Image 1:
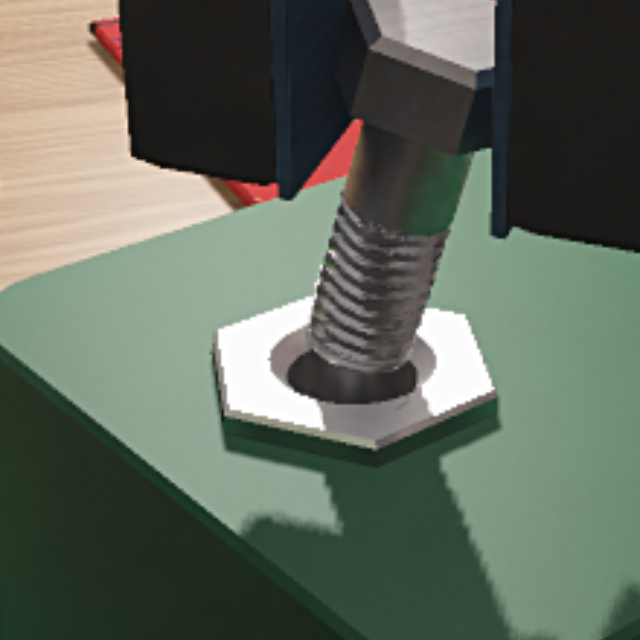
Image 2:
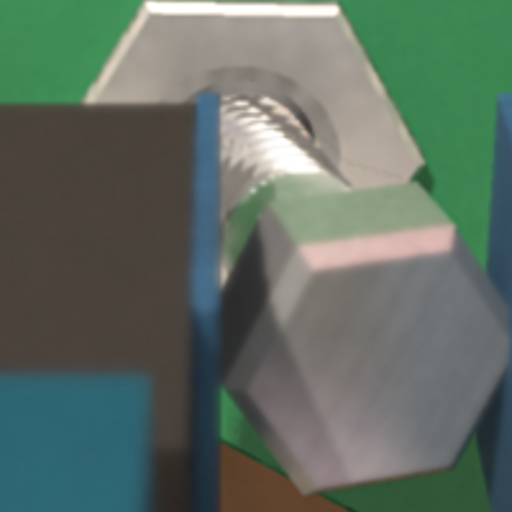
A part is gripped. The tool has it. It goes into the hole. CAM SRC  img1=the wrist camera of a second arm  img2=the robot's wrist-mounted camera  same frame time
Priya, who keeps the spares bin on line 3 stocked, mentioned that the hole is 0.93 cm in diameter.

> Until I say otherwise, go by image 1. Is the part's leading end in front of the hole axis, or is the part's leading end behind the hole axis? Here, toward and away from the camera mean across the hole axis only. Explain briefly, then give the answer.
Image 1: leading end at [357, 341], hole at [353, 359]
Image 2: leading end at [239, 155], hole at [238, 162]
Let g be the gap along the axis, d the offset away from image 1's camera, and s the offset to the right in image 1
s ≈ 0.3 mm
In image 1 it looks 1.3 mm out along the axis: 0.86 g + 0.51 d = 1.3
In image 2 it looks -0.4 mm out along the axis: 0.37 g - 0.88 d - 0.29 s = -0.4
Solving: g = 1.0 mm, d = 0.8 mm
So: behind

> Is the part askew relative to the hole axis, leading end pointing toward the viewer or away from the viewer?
away
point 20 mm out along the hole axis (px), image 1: [359, 99]
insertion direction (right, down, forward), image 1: [-0.06, 0.91, 0.41]
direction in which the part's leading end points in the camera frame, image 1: [-0.28, 0.84, 0.46]
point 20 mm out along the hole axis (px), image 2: [243, 316]
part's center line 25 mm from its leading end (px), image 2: [376, 359]
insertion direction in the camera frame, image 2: [0.00, -0.30, 0.95]
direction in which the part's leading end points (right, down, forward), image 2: [-0.24, -0.30, 0.92]
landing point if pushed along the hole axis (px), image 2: [239, 149]
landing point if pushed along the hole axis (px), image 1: [357, 354]
